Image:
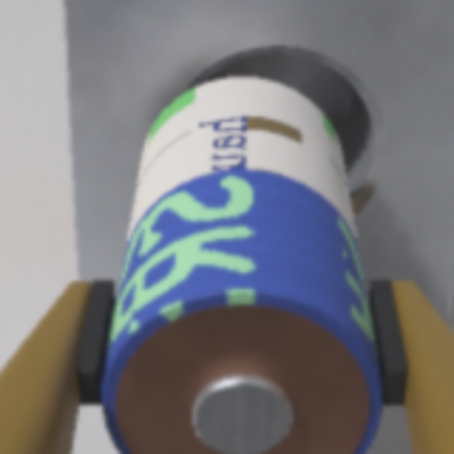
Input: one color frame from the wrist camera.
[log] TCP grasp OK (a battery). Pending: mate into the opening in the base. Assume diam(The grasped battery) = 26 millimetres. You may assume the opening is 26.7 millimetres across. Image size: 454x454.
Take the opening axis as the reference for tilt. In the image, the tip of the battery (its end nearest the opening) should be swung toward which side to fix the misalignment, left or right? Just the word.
left

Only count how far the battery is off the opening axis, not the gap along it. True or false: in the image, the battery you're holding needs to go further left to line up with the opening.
False

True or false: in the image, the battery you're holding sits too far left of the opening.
True

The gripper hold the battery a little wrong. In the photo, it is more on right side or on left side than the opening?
Left side
